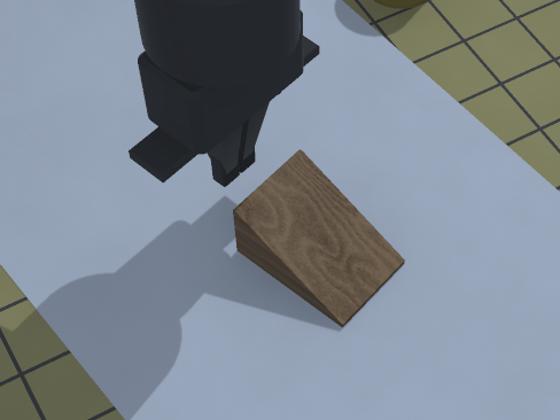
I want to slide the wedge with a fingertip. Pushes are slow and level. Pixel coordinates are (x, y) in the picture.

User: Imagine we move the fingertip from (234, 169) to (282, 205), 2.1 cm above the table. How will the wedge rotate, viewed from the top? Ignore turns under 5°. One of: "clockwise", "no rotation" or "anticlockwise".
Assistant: no rotation

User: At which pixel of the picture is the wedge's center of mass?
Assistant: (306, 233)
